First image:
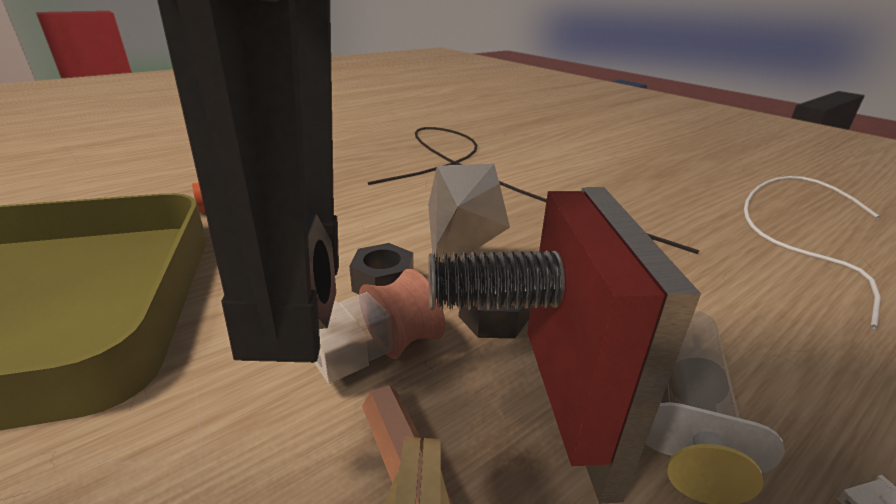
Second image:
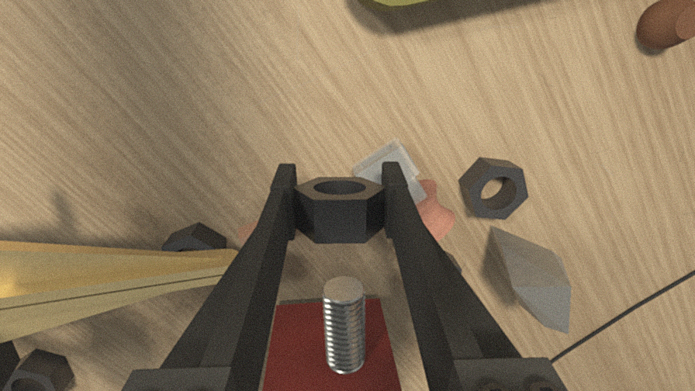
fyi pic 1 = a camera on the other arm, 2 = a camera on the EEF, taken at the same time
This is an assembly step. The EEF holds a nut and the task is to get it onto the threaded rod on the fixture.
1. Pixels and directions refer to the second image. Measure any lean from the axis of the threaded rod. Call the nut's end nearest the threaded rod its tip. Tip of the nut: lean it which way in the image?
Right
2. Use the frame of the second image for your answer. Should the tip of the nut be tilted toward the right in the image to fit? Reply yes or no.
yes
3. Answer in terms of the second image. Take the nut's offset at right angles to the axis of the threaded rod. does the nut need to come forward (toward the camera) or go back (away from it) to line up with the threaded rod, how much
back, 5 mm
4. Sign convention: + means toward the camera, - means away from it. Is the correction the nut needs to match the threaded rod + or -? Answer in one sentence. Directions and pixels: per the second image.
The correction is -.
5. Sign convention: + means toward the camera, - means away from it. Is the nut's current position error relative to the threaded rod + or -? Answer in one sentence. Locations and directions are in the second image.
The error is +.
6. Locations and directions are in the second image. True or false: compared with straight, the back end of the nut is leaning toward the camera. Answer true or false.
false
